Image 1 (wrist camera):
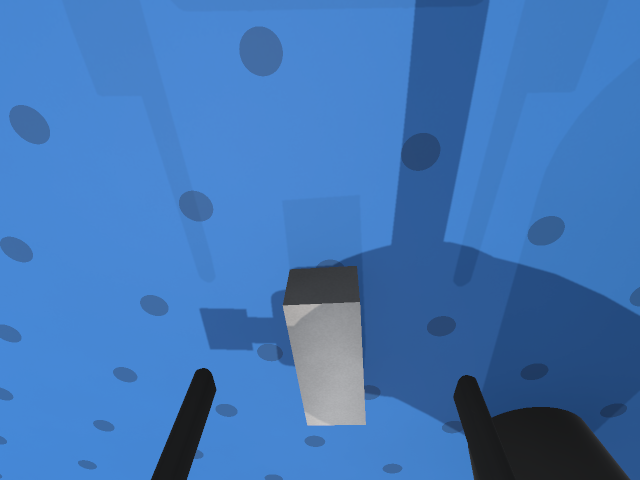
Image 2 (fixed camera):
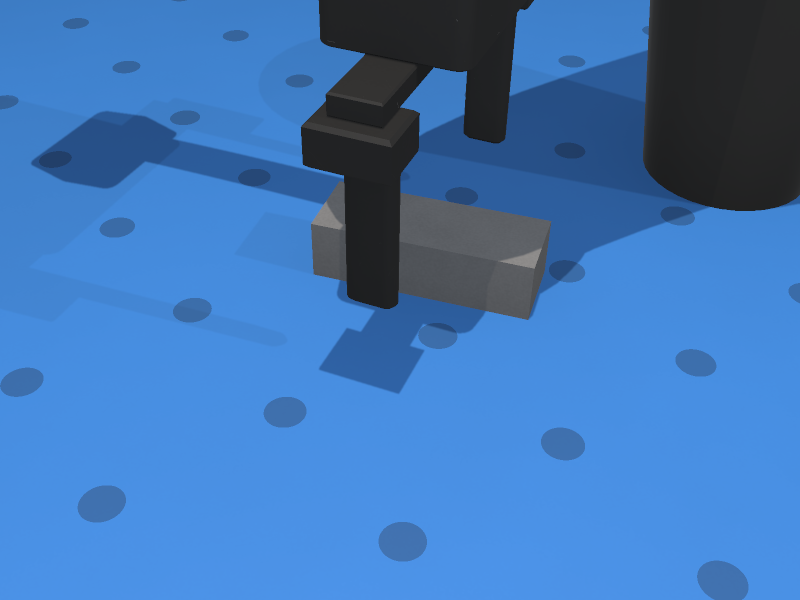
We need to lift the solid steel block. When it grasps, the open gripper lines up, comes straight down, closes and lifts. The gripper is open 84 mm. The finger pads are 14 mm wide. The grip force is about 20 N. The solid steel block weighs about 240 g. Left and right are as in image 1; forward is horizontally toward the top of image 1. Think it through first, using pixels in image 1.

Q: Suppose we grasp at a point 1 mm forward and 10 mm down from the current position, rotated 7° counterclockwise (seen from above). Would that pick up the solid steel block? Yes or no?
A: Open fingertips: (227, 364) and (450, 351)
Their height above the table: 13 mm
Way in: clear.
The fingers overlap it by 6 mm from their tips.
Width at the pads: 24 mm
Once gripped, the pads press on it head-on.
Weight: about 240 g
Center of mass: (330, 352), 0 mm horizontally from the middle of where it's gripped
The pads can hold that.
Answer: Yes
